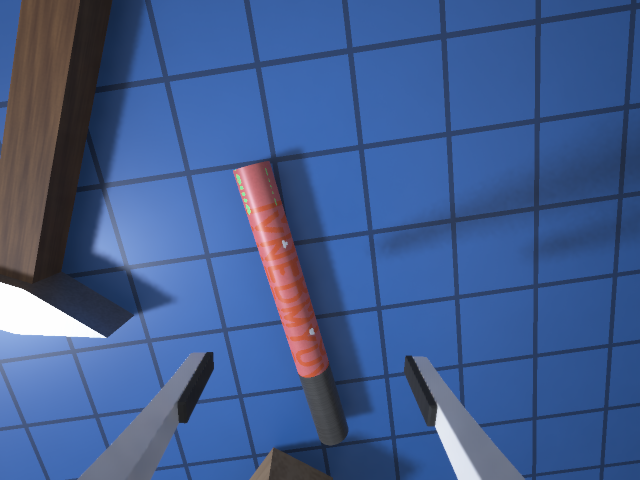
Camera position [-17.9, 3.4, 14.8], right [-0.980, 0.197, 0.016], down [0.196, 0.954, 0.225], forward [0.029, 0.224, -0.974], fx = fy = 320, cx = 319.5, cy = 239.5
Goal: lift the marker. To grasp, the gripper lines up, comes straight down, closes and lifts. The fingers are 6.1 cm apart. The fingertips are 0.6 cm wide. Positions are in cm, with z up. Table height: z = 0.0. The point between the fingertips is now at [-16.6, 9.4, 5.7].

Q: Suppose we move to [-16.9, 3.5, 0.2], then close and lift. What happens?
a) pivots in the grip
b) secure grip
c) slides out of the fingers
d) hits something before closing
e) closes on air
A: b

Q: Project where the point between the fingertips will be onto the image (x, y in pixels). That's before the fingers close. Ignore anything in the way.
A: [292, 172]

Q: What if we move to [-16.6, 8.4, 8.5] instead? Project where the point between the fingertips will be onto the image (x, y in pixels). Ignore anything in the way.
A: [298, 396]

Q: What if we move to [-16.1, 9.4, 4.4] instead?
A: [298, 342]
